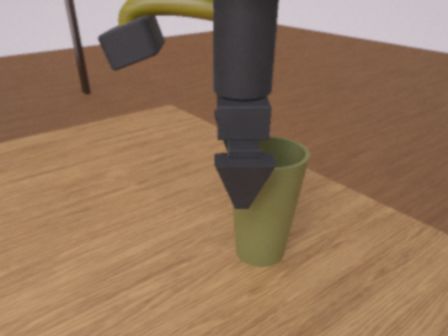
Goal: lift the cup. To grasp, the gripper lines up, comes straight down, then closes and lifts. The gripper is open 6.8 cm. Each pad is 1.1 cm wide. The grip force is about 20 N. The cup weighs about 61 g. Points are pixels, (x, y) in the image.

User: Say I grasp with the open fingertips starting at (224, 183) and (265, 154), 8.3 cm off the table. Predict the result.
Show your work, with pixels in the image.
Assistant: Way in: clear.
The fingers overlap it by 2.1 cm from their tips.
Width at the pads: 5.9 cm
Once gripped, the pads press on it about 20° from head-on.
Weight: about 61 g
Center of mass: (263, 206), 2.1 cm horizontally from the middle of where it's gripped
The pads can hold that.
Answer: It's held firmly, and lifts cleanly.
